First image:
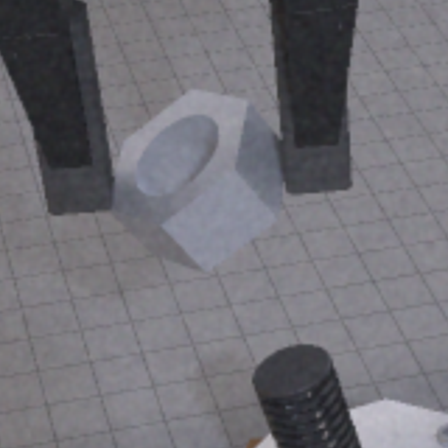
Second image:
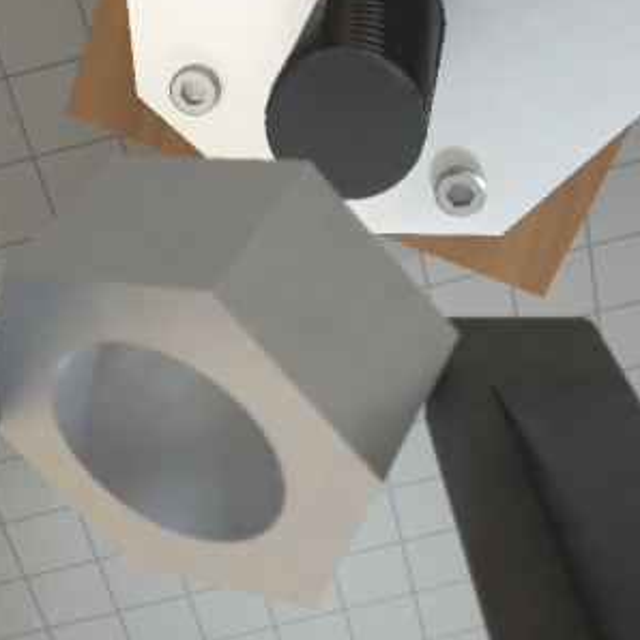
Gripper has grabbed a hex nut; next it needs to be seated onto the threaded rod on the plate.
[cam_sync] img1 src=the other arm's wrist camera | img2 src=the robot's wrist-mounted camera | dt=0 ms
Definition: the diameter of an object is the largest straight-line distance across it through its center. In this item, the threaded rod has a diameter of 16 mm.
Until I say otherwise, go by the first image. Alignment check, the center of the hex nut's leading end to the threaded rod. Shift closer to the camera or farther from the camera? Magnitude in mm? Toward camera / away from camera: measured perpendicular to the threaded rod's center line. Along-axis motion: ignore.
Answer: 0 mm
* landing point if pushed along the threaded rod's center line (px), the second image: (325, 131)
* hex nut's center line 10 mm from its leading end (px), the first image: (188, 168)
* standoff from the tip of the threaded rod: 36 mm

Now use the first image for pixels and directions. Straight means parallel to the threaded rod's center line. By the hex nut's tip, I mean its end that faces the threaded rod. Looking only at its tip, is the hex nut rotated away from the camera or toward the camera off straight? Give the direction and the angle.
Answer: Away from the camera, 11°

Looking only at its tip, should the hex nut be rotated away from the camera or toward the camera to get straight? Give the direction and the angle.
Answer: Toward the camera, 11°
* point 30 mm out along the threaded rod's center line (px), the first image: (242, 232)
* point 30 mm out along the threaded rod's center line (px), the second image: (296, 266)
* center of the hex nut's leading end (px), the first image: (221, 205)
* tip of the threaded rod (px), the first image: (290, 368)
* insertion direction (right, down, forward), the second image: [0.21, -0.38, 0.90]
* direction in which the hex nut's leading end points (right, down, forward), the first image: [0.52, 0.49, 0.70]
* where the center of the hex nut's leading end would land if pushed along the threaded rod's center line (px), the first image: (282, 371)

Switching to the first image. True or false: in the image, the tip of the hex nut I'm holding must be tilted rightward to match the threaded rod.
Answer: False

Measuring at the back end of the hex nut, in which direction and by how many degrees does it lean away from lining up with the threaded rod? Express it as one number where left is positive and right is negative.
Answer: +18°
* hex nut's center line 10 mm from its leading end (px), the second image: (190, 406)
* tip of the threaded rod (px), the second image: (343, 127)
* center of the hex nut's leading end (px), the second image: (258, 310)
